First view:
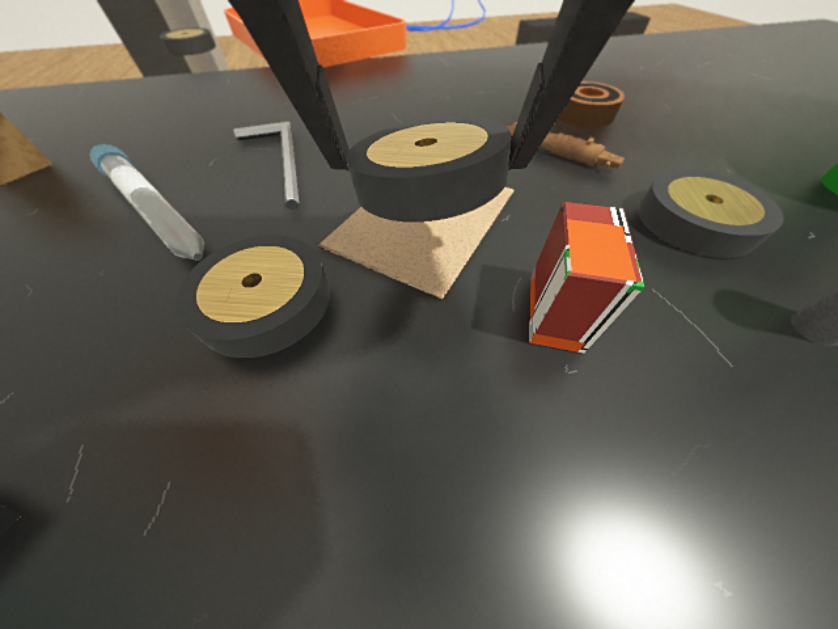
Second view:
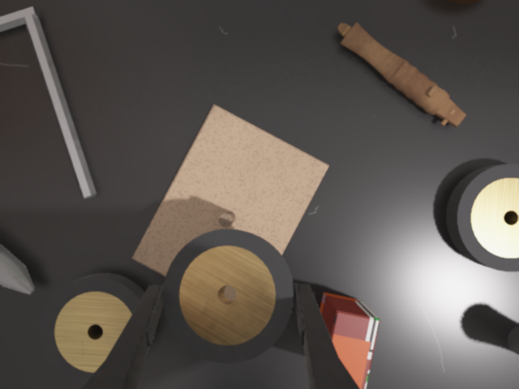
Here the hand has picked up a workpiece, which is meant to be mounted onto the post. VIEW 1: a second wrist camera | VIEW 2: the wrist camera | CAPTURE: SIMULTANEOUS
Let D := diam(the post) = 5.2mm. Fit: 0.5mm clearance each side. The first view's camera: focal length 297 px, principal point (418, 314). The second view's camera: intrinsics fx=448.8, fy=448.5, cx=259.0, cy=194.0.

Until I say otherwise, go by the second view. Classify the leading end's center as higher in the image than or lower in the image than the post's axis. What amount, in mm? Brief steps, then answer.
Leading end at (232, 291), post at (225, 220)
Gap along the axis ≈ 5.1 mm
Pushed straight on, it lands at (233, 289)
Its miss has a component of 68.7 px down in the image
Scale that way ≈ 2.75 px/mm
Offset = 68.7 / 2.75 = 25.0 mm
So: Lower, 25.0 mm
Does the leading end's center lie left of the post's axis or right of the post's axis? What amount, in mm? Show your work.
Leading end at (232, 291), post at (225, 220)
Gap along the axis ≈ 5.1 mm
Pushed straight on, it lands at (233, 289)
Its miss has a component of 7.7 px right
Scale that way ≈ 2.75 px/mm
Offset = 7.7 / 2.75 = 2.8 mm
So: Right, 2.8 mm
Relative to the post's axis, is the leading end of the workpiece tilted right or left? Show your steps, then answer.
Leading end at (232, 291)
10 mm back along its center line: (227, 294)
If it were straight, that would be at (231, 298)
The difference has a component of 3.8 px left
At about 3.03 px/mm, that's 3.8 / 3.03 = 1.3 mm
Its rear end leans asin(1.3 / 10) = 7° that way, so its leading end points right
So: Right
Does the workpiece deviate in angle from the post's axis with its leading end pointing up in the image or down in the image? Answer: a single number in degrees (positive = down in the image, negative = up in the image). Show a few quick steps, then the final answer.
Leading end at (232, 291)
10 mm back along its center line: (227, 294)
If it were straight, that would be at (231, 298)
The difference has a component of 3.8 px up in the image
At about 3.03 px/mm, that's 3.8 / 3.03 = 1.3 mm
Its rear end leans asin(1.3 / 10) = 7° that way, so its leading end points down in the image
So: 7
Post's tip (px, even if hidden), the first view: (422, 159)
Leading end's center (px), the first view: (430, 184)
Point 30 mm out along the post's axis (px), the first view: (422, 48)
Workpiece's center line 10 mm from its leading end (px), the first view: (426, 147)
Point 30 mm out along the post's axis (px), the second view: (219, 225)
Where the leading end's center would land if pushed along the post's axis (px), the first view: (430, 200)
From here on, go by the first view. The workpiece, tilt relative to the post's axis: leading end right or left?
Right
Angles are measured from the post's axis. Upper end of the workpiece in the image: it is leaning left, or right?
left
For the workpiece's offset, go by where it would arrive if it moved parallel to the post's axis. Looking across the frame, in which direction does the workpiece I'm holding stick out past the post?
To the right.
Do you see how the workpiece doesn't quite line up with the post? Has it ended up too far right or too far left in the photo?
It's ended up too far right.
